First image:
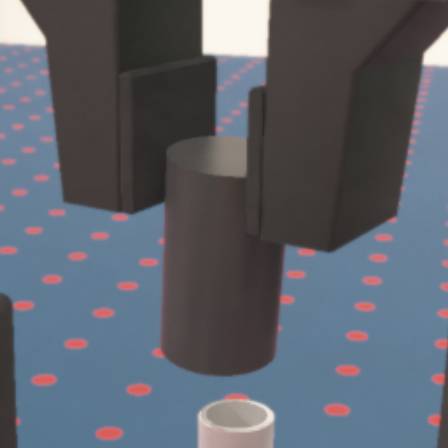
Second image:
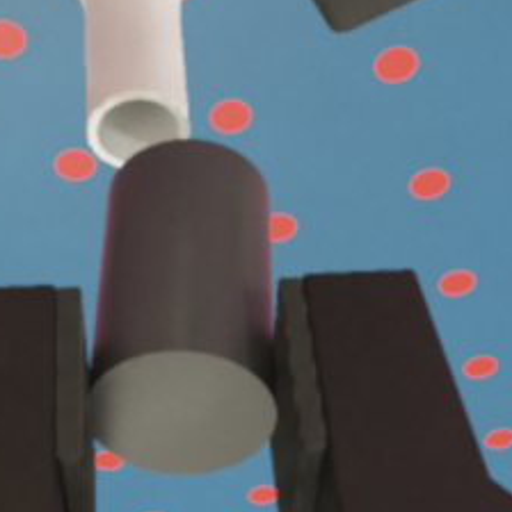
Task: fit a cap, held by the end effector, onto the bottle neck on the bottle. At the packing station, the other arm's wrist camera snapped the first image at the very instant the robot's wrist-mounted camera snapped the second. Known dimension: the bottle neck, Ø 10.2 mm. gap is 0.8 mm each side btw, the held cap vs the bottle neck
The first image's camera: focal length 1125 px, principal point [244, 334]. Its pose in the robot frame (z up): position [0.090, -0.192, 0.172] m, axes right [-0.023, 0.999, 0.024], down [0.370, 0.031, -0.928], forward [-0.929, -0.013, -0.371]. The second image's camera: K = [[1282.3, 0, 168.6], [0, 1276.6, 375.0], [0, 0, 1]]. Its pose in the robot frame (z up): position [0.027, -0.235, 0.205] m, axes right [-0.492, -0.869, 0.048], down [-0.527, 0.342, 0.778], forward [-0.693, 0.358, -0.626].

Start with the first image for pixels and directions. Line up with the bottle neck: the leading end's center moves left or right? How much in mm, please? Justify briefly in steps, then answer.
Leading end at [218, 349], bottle neck at [236, 414]
Gap along the axis ≈ 7.7 mm
Pushed straight on, it lands at [217, 399]
Its miss has a component of 19.5 px left
Scale that way ≈ 7.31 px/mm
Offset = 19.5 / 7.31 = 2.7 mm
Final answer: Right, 2.7 mm

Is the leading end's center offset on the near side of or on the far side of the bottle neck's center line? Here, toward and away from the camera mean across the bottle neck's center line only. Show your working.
The first image: leading end at [218, 349], bottle neck at [236, 414]
The second image: leading end at [188, 202], bottle neck at [138, 132]
Let g be the gap along the axis, d the offset away from the first image's camera, and s the offset to the right in the first image
s ≈ -2.7 mm
In the first image it looks 8.9 mm out along the axis: 0.9 g + 0.44 d = 8.9
In the second image it looks 4.6 mm across the axis (right is positive): 0.5 d - 0.87 s = 4.6
Solving: g = 7.7 mm, d = 4.5 mm
Final answer: Far side

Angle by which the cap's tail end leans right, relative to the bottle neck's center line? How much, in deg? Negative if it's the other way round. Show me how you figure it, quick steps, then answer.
Leading end at [218, 349]
20 mm back along its center line: [226, 211]
If it were straight, that would be at [220, 207]
The difference has a component of 6.1 px right
At about 7.76 px/mm, that's 6.1 / 7.76 = 0.8 mm
Its tail end leans asin(0.8 / 20) = 2° that way, so its leading end points left
Final answer: +2

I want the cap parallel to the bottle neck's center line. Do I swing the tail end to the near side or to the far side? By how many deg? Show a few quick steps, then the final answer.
If it were straight, the cap would be seen about 67° from end-on
It's seen about 62° from end-on
Its tail end leans 67 - 62 = 5° to the near side, so its leading end points to the far side
Final answer: Far side, 5°

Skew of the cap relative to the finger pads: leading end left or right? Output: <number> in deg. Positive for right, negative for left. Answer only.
-5
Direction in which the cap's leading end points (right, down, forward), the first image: [-0.06, 0.89, 0.46]
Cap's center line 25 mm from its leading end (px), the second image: [181, 393]
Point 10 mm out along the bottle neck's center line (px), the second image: [141, 201]
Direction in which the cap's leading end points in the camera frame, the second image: [0.04, -0.74, 0.67]
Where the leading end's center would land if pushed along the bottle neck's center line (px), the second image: [184, 149]
